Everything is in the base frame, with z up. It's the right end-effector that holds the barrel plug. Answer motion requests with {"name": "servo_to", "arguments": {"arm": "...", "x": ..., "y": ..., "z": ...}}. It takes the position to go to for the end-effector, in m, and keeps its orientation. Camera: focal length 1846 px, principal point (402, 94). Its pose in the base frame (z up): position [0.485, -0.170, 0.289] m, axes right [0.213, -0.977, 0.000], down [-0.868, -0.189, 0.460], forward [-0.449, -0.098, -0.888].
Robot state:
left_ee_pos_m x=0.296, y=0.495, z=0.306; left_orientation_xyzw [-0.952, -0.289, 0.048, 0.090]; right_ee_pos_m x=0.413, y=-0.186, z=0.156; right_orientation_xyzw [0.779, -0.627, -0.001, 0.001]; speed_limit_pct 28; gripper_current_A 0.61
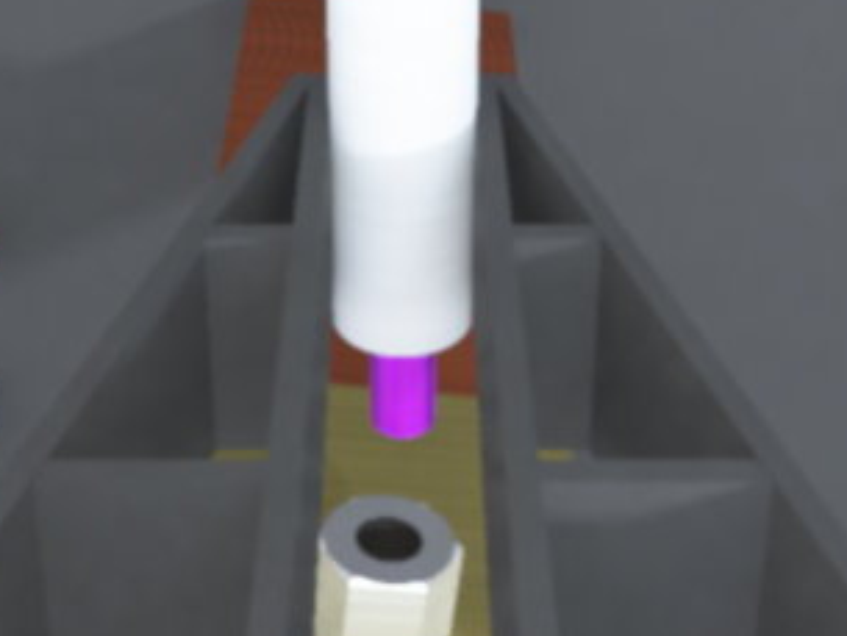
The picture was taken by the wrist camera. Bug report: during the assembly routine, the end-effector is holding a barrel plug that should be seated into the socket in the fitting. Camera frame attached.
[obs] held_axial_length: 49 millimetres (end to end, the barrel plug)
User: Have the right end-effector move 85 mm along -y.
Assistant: {"name": "servo_to", "arguments": {"arm": "right", "x": 0.413, "y": -0.271, "z": 0.156}}
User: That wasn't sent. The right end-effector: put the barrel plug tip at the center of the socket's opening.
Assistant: {"name": "servo_to", "arguments": {"arm": "right", "x": 0.403, "y": -0.187, "z": 0.159}}
